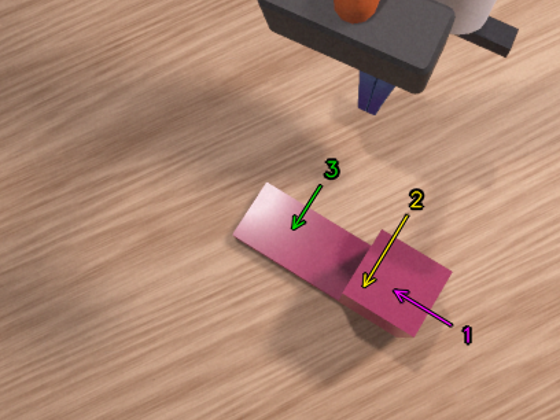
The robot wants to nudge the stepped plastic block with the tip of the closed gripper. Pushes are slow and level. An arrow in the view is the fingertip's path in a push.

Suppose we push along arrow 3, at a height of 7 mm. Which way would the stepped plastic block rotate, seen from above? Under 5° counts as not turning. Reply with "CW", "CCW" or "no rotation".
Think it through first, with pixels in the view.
The push goes from (320, 186) to (293, 228).
In the view, it goes mostly down.
The center of mass is at (369, 277).
The push's line passes left of the center of mass.
Pushing down, left of the center of mass, turns it counterclockwise.
Answer: CCW
